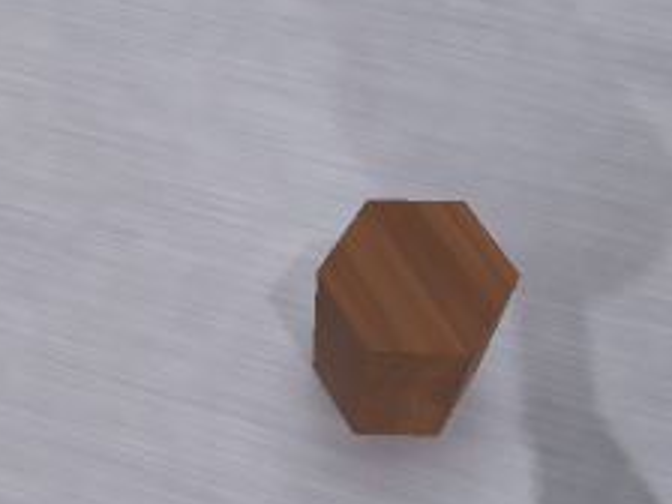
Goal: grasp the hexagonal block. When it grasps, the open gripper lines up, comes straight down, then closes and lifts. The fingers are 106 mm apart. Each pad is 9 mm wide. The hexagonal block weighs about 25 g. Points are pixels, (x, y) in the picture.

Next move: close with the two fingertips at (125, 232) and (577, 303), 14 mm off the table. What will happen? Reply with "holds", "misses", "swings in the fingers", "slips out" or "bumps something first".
slips out
